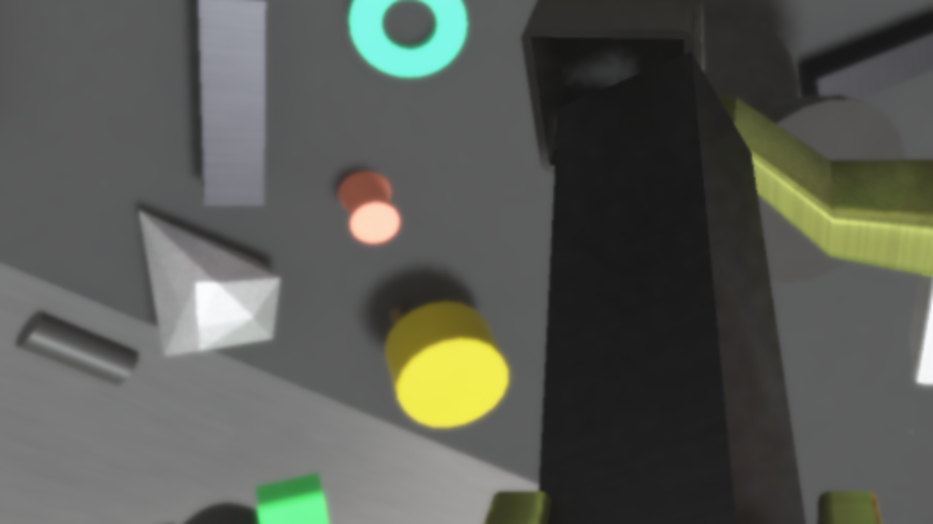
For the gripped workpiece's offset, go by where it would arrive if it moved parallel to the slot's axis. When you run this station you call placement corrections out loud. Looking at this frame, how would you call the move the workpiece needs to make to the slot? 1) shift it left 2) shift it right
1

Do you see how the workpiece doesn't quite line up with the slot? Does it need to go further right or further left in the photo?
It needs to go further left.

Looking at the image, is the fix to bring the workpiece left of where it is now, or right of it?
The fix is to bring it left.

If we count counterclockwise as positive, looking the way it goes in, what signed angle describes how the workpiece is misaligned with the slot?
24°

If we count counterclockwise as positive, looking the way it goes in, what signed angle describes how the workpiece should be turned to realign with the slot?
-24°

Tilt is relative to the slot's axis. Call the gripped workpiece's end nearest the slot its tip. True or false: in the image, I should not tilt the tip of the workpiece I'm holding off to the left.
True

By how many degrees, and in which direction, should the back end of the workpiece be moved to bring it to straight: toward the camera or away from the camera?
8°, toward the camera

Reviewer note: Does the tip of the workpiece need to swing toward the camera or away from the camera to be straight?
The tip needs to swing 8° away from the camera.
